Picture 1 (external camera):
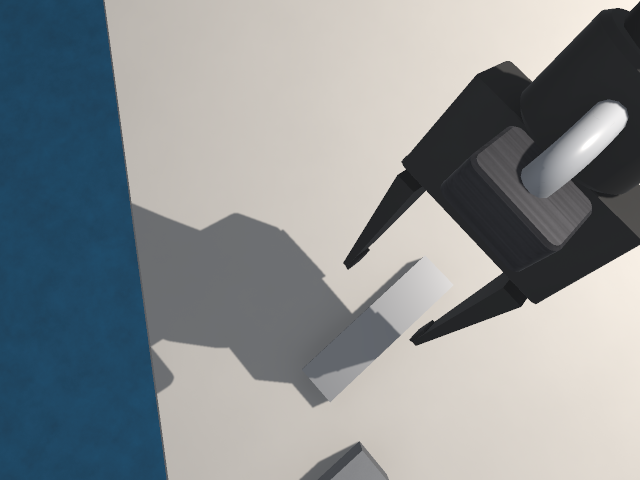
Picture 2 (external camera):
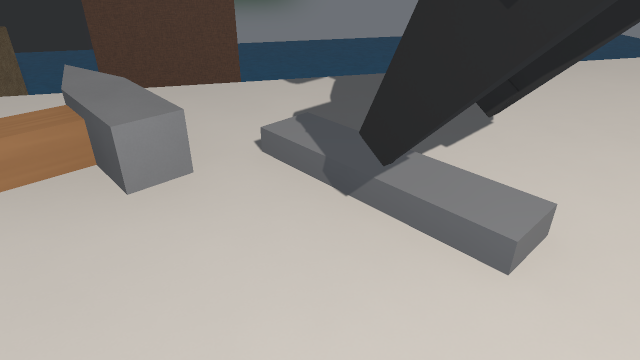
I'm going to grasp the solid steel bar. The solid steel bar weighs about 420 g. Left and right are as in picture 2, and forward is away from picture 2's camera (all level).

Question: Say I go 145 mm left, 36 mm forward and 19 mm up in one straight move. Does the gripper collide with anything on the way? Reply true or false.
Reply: false
